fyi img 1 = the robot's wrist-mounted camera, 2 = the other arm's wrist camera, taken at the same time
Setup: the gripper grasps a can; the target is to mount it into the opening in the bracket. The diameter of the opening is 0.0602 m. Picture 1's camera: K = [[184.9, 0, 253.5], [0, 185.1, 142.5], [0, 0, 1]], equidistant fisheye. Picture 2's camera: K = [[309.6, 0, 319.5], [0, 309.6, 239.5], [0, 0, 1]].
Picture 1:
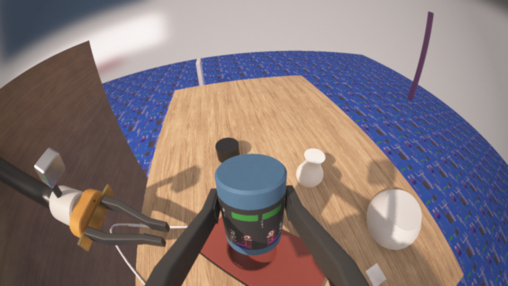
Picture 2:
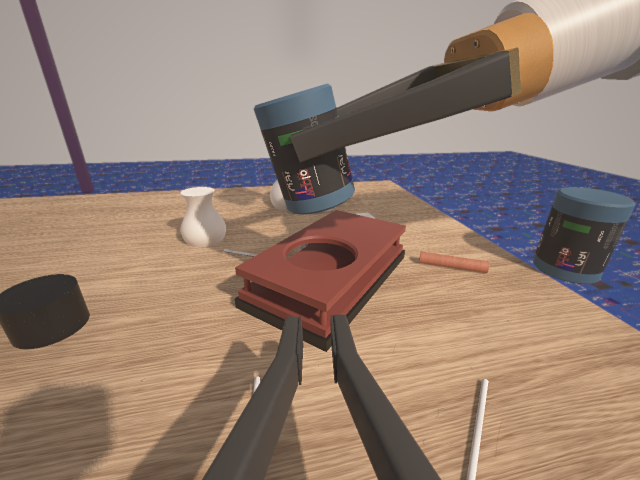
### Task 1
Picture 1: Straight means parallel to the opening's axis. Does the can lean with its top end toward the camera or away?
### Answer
away
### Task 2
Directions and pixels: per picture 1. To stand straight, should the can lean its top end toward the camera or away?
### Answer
toward
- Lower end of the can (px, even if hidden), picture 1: x=254, y=233
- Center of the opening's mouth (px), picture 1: x=252, y=246
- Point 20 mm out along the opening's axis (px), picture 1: x=251, y=241
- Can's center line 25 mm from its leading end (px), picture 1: x=253, y=217
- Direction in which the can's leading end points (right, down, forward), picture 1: [0.03, 0.91, 0.41]
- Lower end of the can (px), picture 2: x=321, y=200
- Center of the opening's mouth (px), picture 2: x=320, y=251
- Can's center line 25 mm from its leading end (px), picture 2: x=312, y=170
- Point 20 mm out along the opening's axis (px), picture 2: x=321, y=229
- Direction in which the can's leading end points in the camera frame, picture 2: [0.26, 0.87, 0.43]
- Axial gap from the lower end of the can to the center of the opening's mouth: 45 mm
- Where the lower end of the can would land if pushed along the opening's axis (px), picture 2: x=320, y=249
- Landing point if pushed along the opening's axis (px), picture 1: x=255, y=246
